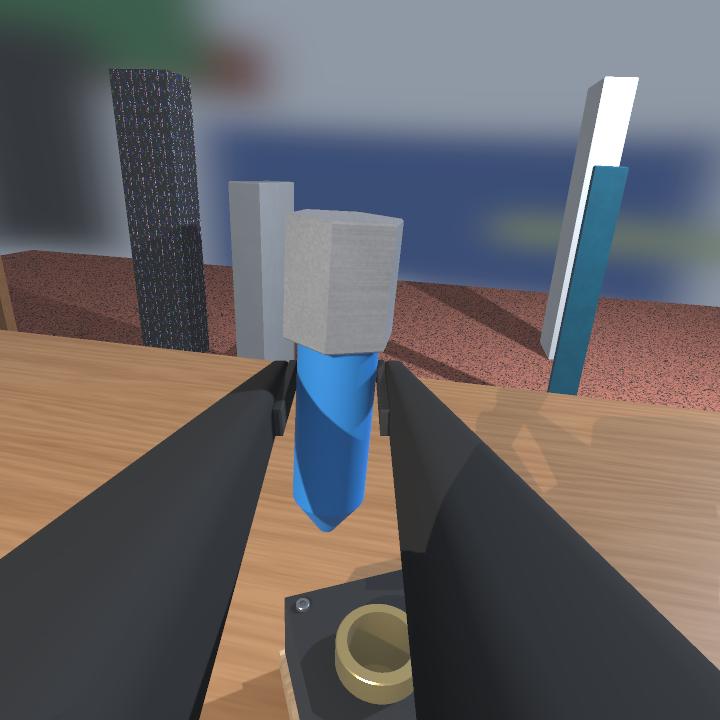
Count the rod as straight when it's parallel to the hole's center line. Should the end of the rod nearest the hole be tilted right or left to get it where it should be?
right
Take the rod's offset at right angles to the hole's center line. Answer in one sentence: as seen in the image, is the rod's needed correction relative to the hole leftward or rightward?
Its needed correction is rightward.
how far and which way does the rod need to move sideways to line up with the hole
18 mm right
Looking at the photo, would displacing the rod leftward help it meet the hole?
No
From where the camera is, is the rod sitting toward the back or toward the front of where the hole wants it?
back
